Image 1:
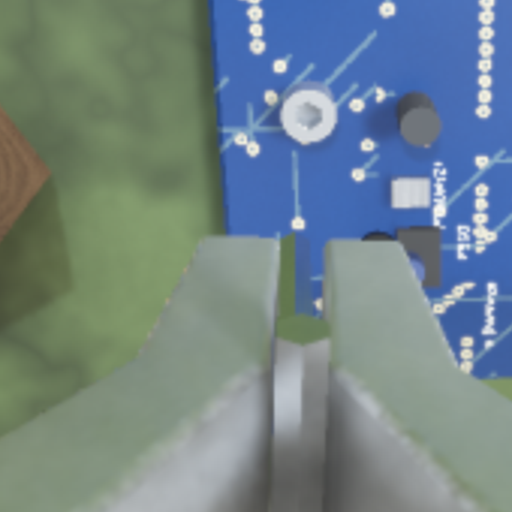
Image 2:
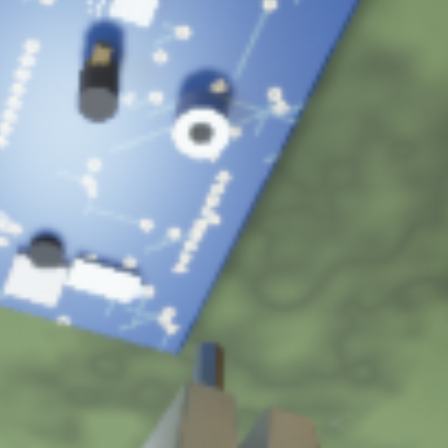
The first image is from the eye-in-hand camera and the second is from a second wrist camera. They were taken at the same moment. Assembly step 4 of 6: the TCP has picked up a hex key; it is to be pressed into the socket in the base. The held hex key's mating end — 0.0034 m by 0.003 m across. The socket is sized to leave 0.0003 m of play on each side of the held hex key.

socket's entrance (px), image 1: (308, 116)
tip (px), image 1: (294, 246)
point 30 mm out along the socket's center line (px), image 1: (306, 197)
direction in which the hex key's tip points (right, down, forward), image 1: [-0.04, -0.35, 0.94]
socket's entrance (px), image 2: (201, 133)
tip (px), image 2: (209, 350)
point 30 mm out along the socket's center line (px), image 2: (202, 269)
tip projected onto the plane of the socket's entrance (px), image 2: (207, 139)
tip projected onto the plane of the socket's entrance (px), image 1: (300, 112)
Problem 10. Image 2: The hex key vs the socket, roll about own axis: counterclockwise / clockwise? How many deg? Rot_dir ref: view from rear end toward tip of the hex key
Hard to tell from this view: probably between 8.0 degrees clockwise and 23.0 degrees counterclockwise. A closer look or another angle would help.
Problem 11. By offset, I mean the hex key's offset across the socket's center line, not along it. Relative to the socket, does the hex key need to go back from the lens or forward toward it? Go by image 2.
Forward toward the lens, 1.0 mm.
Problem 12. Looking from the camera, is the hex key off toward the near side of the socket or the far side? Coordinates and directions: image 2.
Far side
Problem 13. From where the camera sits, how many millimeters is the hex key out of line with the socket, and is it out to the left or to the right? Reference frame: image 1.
1.1 mm, to the left
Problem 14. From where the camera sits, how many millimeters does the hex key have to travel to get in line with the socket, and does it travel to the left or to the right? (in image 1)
1.1 mm, to the right
